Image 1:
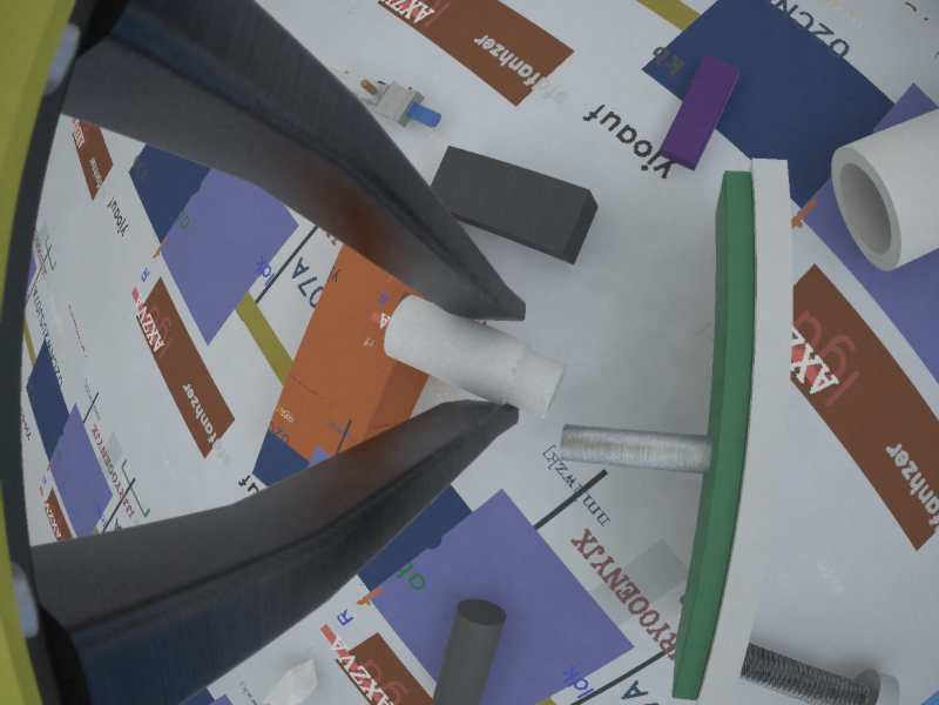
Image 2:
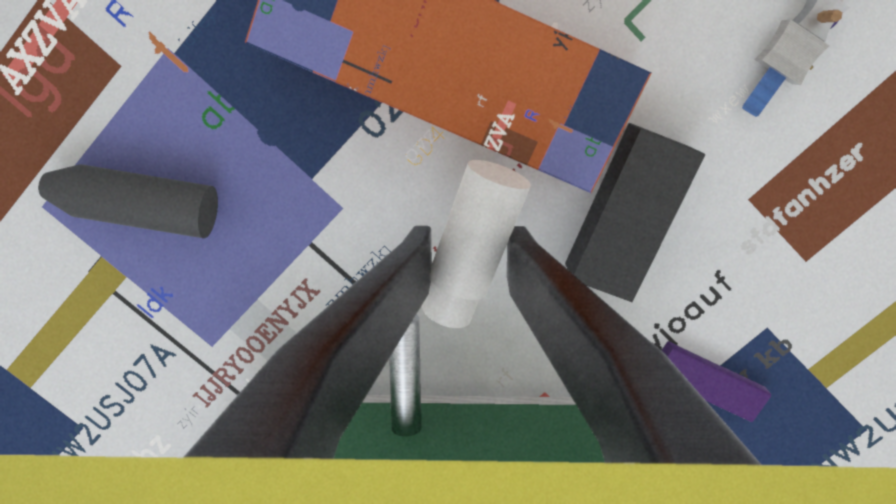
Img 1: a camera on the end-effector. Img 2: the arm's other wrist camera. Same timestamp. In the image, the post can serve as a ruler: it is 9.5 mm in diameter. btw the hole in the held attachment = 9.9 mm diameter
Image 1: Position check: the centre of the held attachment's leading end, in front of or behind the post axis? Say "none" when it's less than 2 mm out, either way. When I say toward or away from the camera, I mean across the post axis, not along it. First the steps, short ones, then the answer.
Image 1: leading end at (556, 392), post at (564, 442)
Image 2: leading end at (446, 313), post at (403, 318)
Let g be the gap along the axis, d the offset away from image 1's camera, and s the offset downward in image 1
s ≈ -12.5 mm
In image 1 it looks 3.4 mm out along the axis: 0.98 g - 0.19 d - 0.01 s = 3.4
In image 2 it looks 1.0 mm out along the axis: 0.92 g + 0.39 d = 1.0
Solving: g = 2.6 mm, d = -3.6 mm
=> in front
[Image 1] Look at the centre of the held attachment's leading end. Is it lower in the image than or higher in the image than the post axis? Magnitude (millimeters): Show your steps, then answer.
Leading end at (556, 392), post at (564, 442)
Gap along the axis ≈ 2.6 mm
Pushed straight on, it lands at (566, 392)
Its miss has a component of 49.3 px toward the top of the picture
Scale that way ≈ 3.93 px/mm
Offset = 49.3 / 3.93 = 12.5 mm
=> 12.5 mm higher
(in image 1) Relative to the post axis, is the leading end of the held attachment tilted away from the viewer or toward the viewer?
away
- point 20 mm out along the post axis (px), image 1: (491, 434)
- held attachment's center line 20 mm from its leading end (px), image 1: (485, 361)
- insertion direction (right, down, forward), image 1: [0.93, 0.06, -0.37]
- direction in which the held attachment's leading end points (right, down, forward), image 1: [0.89, 0.38, -0.25]
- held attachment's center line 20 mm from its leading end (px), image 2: (468, 255)
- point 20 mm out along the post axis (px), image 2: (401, 254)
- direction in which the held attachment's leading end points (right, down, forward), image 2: [-0.32, 0.86, 0.40]
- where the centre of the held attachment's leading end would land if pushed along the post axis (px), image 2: (446, 321)
